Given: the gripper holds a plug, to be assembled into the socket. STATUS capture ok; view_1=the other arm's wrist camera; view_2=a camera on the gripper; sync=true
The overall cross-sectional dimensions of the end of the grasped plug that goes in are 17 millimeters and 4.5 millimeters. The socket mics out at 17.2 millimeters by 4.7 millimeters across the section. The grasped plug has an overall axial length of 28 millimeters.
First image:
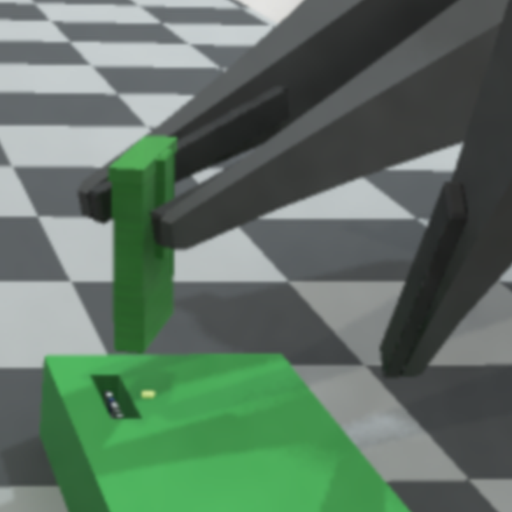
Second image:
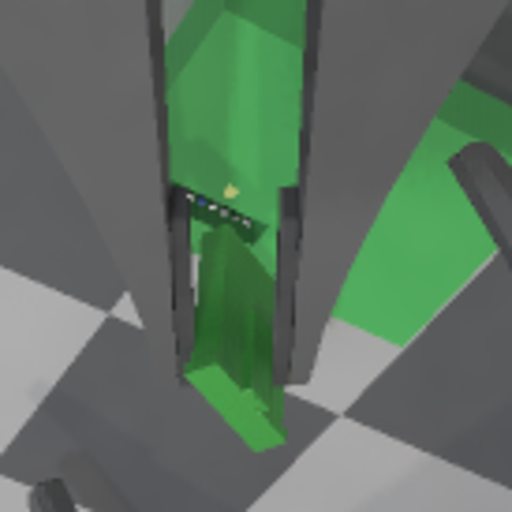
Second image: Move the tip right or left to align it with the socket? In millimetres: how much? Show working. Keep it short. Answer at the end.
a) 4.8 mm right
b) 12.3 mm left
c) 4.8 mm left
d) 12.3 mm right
Tip at (244, 263), socket at (212, 213)
Gap along the axis ≈ 12.0 mm
Pushed straight in, it lands at (244, 211)
Its miss has a component of 31.6 px right
Scale that way ≈ 6.59 px/mm
Offset = 31.6 / 6.59 = 4.8 mm
Answer: c

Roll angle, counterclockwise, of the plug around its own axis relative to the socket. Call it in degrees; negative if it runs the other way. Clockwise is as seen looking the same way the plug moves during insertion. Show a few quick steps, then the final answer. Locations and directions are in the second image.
Across its tip, its midline runs from (231, 269) to (258, 258)
Matched to the socket, that would run from (236, 272) to (253, 254)
So it's rolled about 28° clockwise
Answer: -28

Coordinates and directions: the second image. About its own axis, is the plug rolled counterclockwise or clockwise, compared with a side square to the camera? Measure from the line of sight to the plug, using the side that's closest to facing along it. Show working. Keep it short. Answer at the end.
Across its tip, its midline runs from (231, 269) to (258, 258)
Square to the camera, that would run from (229, 263) to (260, 264)
So it's rolled about 33° counterclockwise
Answer: Counterclockwise

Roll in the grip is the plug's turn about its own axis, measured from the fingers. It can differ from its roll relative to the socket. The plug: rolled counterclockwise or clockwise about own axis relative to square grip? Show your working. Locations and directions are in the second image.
Across its tip, its midline runs from (231, 269) to (258, 258)
Square in the fingers, that would run from (229, 263) to (260, 264)
So it's rolled about 31° counterclockwise
Answer: Counterclockwise

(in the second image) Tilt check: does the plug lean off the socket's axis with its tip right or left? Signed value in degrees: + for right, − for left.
3

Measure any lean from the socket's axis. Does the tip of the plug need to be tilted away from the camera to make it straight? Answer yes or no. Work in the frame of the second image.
yes

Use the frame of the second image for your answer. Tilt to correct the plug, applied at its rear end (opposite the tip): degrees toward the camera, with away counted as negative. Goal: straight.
4°

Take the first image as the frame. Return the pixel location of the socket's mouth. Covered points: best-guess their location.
(115, 396)

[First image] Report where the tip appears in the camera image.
(144, 332)

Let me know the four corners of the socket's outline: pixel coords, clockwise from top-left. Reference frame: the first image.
(89, 374), (118, 374), (142, 418), (111, 419)

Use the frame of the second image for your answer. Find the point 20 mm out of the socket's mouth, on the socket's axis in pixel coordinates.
(211, 303)

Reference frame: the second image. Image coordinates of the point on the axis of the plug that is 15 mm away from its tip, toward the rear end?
(240, 339)

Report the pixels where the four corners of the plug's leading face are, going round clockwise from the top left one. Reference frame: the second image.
(201, 232), (228, 221), (286, 294), (260, 304)

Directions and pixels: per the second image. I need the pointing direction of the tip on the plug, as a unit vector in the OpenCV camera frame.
[0.07, -0.74, 0.67]

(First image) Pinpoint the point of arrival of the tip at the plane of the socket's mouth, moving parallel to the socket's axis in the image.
(138, 406)
